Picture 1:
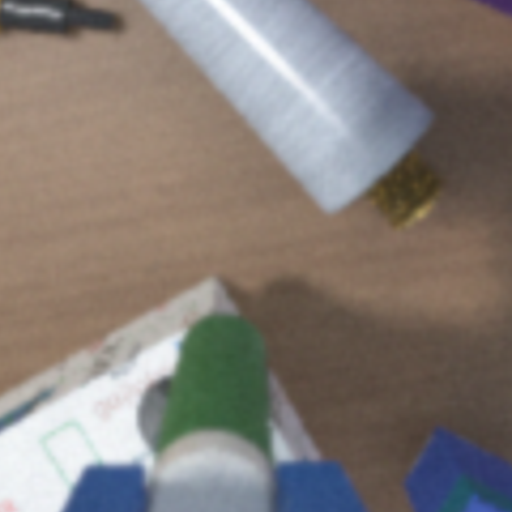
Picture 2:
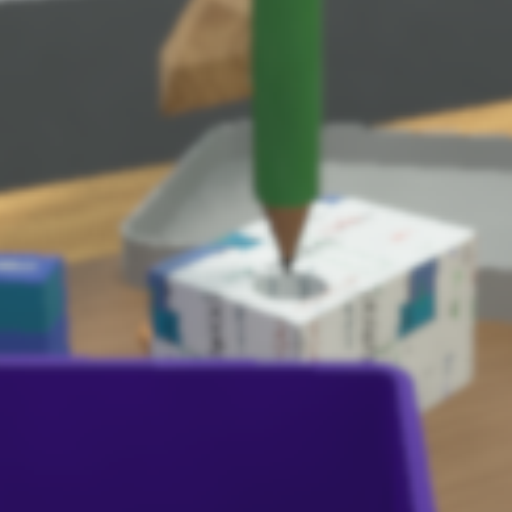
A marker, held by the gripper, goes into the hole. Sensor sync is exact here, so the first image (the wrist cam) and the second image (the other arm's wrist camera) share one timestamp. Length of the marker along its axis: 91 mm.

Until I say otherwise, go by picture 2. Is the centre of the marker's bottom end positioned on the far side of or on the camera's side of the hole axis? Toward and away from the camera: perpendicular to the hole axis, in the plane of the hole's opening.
Camera's side
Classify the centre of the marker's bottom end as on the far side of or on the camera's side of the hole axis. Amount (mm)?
Camera's side, 21.8 mm
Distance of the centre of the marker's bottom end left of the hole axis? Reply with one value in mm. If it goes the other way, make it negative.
0.6
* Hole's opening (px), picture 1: [184, 418]
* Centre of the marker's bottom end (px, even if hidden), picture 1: [223, 332]
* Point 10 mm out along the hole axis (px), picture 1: [181, 433]
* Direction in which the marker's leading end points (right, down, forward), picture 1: [-0.01, -0.30, 0.95]
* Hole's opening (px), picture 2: [290, 285]
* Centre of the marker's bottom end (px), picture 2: [287, 273]
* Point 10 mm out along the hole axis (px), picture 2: [290, 247]
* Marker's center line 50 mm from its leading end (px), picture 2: [285, 54]
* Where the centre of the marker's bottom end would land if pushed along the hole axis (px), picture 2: [288, 324]
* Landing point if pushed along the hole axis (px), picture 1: [225, 317]
